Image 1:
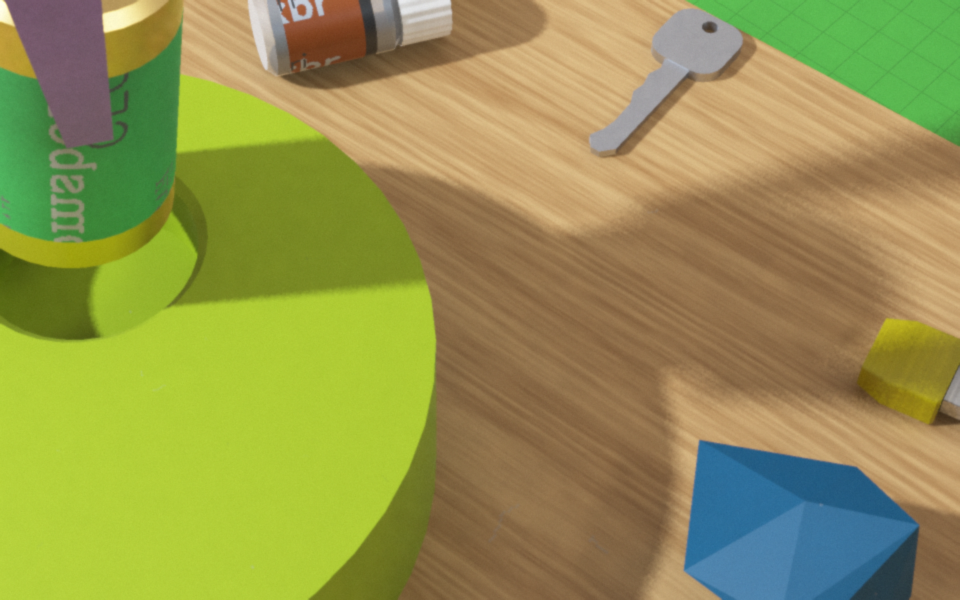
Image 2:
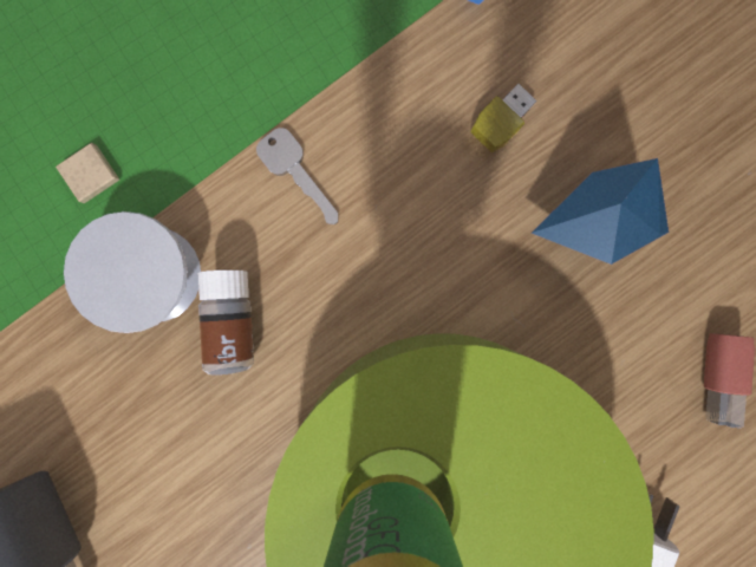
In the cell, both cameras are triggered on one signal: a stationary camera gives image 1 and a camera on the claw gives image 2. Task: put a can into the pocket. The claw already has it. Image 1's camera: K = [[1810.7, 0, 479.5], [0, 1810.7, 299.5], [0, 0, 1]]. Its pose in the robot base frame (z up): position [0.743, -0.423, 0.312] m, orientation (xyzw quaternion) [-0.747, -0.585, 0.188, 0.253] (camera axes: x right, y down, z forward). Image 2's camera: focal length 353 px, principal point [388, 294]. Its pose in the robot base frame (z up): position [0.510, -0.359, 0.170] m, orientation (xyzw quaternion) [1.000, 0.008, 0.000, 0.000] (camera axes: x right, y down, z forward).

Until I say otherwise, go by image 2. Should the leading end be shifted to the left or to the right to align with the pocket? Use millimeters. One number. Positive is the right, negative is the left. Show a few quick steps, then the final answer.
Leading end at [392, 531], pocket at [398, 509]
Gap along the axis ≈ 11.4 mm
Pushed straight in, it lands at [391, 510]
Its miss has a component of 6.3 px to the left
Scale that way ≈ 2.68 px/mm
Offset = 6.3 / 2.68 = 2.4 mm
So: 2.4

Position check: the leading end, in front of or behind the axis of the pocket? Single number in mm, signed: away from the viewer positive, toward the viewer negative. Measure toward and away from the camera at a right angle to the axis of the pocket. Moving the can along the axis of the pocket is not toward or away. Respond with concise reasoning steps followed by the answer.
Image 2: leading end at [392, 531], pocket at [398, 509]
Image 1: leading end at [71, 196], pocket at [85, 243]
Let g be the gap along the axis, d the offset away from image 2's camera, and s the offset to the right in image 2
s ≈ -2.3 mm
In image 2 it looks 6.3 mm out along the axis: 0.52 g + 0.85 d + 0.01 s = 6.3
In image 1 it looks 9.1 mm out along the axis: 0.64 g + 0.02 d - 0.77 s = 9.1
Solving: g = 11.4 mm, d = 0.4 mm
So: 0.4

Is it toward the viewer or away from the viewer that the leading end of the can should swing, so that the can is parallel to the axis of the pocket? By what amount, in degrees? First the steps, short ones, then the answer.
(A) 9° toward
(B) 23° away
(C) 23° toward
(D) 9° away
If it were straight, the can would be seen about 34° from end-on
It's seen about 25° from end-on
Its back end leans 34 - 25 = 9° toward the viewer, so its leading end points away from the viewer
So: A
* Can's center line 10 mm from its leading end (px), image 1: [70, 160]
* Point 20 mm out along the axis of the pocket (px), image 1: [68, 175]
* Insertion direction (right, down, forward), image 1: [-0.02, 0.60, 0.80]
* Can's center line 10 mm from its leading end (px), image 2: [392, 547]
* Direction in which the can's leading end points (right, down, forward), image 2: [0.00, 0.15, 0.99]
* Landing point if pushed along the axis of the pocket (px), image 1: [81, 235]
